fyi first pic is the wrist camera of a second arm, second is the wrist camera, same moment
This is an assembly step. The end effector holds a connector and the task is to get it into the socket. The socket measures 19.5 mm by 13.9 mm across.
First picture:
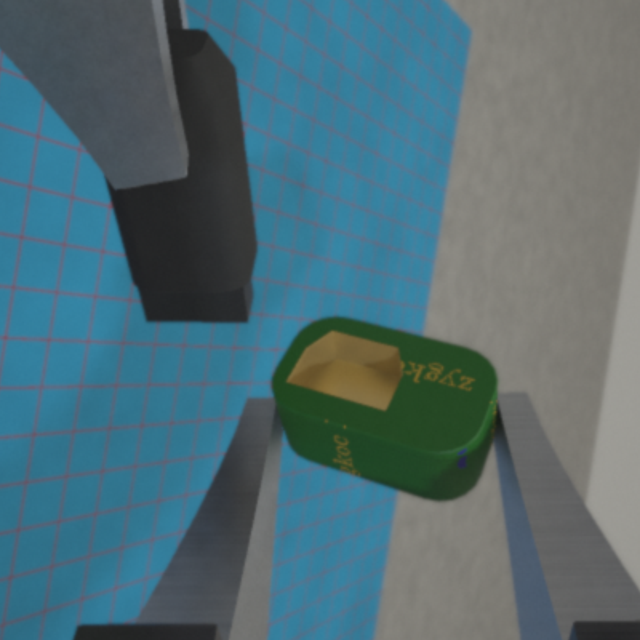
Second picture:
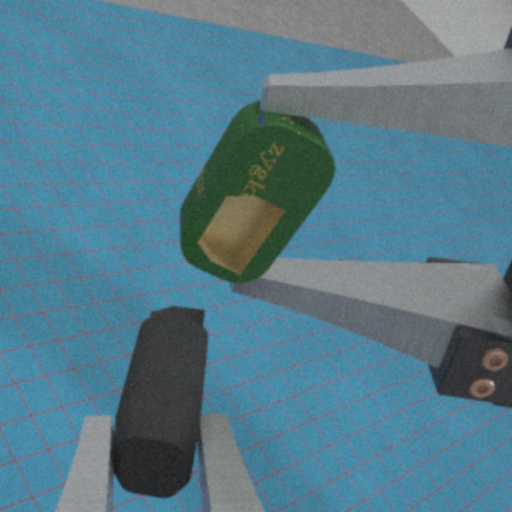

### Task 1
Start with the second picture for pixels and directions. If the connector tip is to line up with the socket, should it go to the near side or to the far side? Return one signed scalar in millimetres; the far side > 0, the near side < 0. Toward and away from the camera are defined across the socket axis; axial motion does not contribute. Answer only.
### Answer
-25

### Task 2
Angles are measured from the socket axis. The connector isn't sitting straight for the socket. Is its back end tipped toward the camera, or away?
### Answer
Toward

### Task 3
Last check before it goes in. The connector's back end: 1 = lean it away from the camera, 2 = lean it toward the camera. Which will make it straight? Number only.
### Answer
1

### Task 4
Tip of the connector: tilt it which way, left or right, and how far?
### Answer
5.2° to the left

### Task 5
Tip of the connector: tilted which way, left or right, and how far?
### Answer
5.2° to the right

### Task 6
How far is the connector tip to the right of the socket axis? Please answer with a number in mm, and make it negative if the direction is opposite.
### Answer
-17

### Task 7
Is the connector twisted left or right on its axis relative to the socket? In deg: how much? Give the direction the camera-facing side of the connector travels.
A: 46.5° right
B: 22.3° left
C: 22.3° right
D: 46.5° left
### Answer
B

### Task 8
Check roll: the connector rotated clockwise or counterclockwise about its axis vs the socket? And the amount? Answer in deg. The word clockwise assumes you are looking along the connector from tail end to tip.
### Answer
counterclockwise, 22.3°
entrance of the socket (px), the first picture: (350, 366)
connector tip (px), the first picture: (203, 300)
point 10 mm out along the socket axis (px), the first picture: (344, 330)
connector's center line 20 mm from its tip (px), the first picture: (186, 211)
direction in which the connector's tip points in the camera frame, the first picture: [0.02, 0.77, 0.64]
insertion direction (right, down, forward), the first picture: [0.11, 0.69, 0.71]
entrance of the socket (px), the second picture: (237, 232)
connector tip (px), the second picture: (174, 337)
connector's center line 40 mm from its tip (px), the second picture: (155, 437)
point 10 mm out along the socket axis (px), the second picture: (240, 252)
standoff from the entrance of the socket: 7 mm
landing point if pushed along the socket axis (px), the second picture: (174, 321)
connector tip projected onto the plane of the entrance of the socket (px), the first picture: (213, 326)

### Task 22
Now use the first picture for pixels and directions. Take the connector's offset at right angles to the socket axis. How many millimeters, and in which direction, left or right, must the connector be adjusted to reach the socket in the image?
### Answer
23 mm, right
